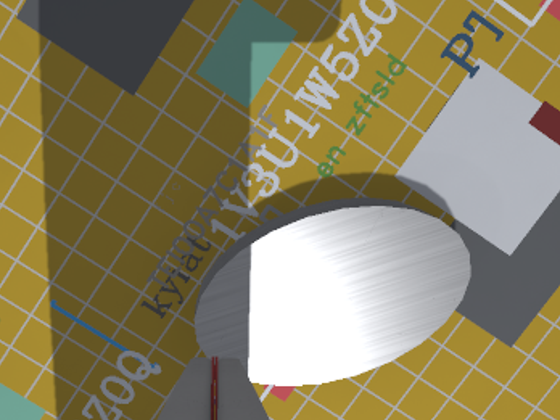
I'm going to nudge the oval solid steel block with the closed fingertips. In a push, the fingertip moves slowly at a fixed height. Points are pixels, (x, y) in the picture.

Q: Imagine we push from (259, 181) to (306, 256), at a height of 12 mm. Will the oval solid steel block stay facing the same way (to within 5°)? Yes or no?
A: Yes
